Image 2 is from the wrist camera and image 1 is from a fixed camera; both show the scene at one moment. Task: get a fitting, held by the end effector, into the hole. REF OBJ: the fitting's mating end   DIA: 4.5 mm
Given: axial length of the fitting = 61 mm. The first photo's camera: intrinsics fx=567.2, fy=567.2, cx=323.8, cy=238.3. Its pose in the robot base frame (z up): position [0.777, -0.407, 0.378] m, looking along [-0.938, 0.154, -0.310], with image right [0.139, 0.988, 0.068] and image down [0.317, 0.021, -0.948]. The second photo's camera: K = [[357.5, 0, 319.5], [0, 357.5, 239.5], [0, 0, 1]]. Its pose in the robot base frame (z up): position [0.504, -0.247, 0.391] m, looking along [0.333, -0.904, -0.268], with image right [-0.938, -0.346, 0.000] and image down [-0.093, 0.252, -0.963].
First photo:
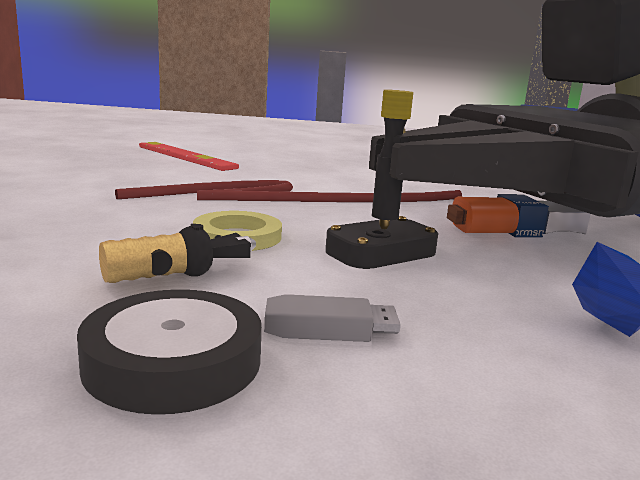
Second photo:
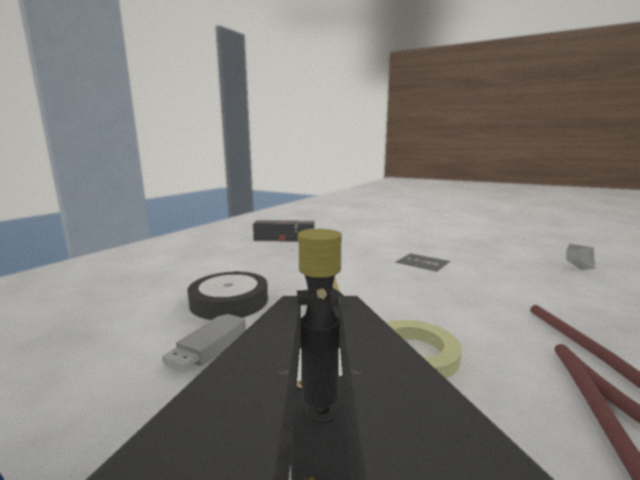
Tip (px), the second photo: (319, 408)
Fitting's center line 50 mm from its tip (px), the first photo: (395, 116)
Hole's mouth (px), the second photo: (322, 408)
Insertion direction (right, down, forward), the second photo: [0.00, 0.96, 0.27]
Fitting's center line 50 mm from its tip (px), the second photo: (319, 268)
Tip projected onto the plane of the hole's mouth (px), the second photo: (319, 413)
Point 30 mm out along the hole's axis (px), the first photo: (384, 166)
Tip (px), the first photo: (383, 228)
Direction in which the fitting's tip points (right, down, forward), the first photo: [-0.07, 0.95, 0.31]
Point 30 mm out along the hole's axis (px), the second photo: (322, 329)
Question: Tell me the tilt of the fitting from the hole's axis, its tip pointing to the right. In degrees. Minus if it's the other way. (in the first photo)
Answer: 0
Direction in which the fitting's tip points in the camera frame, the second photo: [0.00, 0.96, 0.27]
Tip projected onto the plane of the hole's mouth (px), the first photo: (383, 232)
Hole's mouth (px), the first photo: (378, 231)
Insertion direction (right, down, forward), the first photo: [-0.07, 0.95, 0.31]
